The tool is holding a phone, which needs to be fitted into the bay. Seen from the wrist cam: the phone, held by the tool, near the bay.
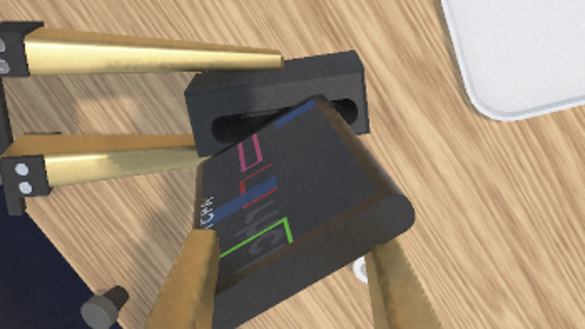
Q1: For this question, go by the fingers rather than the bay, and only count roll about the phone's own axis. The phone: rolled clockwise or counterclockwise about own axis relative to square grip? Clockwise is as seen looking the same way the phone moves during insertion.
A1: counterclockwise

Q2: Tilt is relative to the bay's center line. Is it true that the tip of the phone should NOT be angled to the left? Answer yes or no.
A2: yes

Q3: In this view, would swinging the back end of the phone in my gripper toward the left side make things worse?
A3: No

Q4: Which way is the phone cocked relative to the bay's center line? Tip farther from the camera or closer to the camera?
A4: farther

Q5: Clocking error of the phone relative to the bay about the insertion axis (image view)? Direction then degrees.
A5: CCW 21 deg

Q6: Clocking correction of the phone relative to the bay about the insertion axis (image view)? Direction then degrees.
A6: CW 21 deg

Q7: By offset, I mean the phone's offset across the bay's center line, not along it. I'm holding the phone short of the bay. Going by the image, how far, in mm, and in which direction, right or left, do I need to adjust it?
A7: 8.0 mm, right

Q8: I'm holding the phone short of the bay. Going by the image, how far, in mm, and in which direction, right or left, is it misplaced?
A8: 8.0 mm, left

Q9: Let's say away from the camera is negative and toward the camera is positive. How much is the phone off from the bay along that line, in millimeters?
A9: -4.5 mm
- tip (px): x=263, y=139
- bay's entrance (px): x=284, y=121
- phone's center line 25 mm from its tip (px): x=268, y=157
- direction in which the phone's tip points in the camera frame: [-0.14, -0.42, 0.90]
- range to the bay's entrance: 27.6 cm
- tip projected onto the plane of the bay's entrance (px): x=264, y=129
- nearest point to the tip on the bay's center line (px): x=284, y=130
